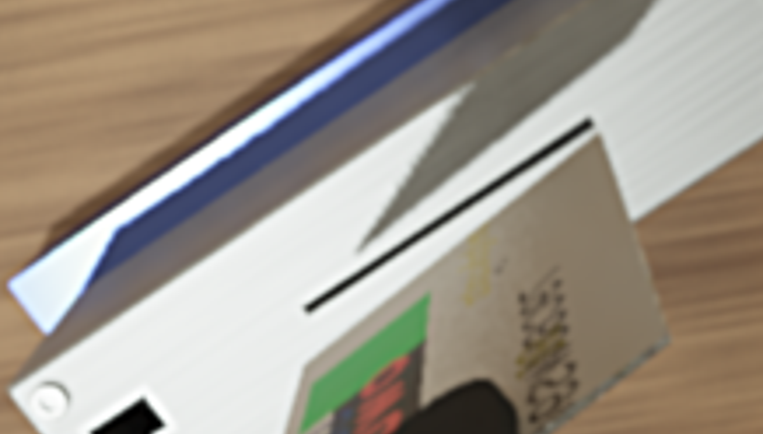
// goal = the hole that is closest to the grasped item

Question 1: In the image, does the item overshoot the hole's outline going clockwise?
No.
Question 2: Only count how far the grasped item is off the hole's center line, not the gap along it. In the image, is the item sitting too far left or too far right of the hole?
Right
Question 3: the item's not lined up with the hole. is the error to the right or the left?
to the right
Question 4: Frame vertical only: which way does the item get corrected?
Toward the bottom
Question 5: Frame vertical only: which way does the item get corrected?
Toward the bottom
